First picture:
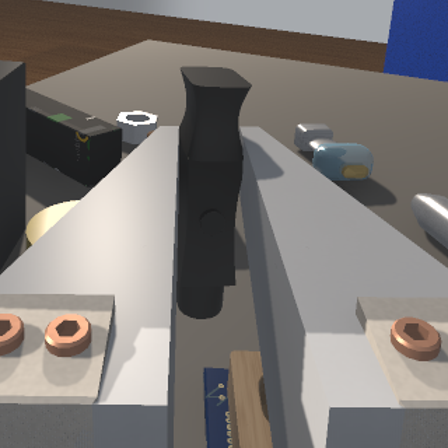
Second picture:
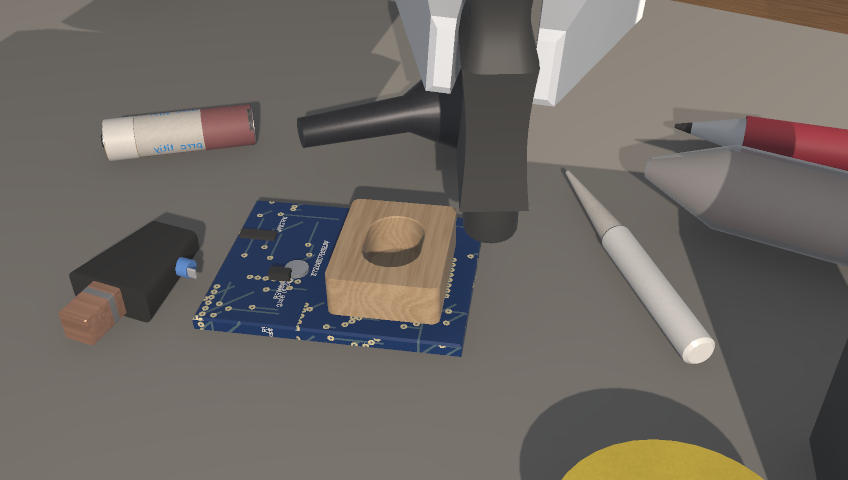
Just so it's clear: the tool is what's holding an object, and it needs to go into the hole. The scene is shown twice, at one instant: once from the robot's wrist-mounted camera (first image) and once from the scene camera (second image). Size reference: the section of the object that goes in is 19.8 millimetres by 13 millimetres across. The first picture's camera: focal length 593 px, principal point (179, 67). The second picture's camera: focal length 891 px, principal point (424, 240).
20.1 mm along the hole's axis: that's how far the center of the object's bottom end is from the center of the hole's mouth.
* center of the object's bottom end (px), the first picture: (197, 299)
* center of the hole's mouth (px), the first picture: (289, 400)
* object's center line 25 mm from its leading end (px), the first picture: (203, 219)
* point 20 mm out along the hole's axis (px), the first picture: (296, 338)
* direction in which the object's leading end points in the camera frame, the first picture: [-0.06, 0.98, 0.18]
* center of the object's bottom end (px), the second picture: (489, 218)
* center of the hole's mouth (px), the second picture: (393, 240)
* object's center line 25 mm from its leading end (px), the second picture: (493, 131)
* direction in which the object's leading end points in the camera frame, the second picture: [0.01, 0.76, 0.65]
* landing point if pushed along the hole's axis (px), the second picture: (486, 282)
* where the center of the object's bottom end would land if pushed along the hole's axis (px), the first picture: (192, 358)
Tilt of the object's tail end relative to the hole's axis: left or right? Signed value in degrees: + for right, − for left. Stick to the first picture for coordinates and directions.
-1
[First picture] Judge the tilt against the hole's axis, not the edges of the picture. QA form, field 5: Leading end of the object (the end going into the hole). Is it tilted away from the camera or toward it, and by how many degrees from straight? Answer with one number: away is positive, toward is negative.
-3°
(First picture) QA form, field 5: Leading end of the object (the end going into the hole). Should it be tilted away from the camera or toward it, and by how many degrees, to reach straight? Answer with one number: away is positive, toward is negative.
3°
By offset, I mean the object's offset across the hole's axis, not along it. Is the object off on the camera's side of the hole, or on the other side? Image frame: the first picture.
the other side
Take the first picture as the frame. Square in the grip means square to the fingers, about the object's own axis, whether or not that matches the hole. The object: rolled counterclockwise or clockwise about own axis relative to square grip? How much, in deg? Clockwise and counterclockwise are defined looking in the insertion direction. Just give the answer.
counterclockwise, 9 degrees
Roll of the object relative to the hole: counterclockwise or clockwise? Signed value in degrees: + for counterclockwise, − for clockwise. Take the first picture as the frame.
9
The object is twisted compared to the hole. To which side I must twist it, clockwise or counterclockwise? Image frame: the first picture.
Clockwise
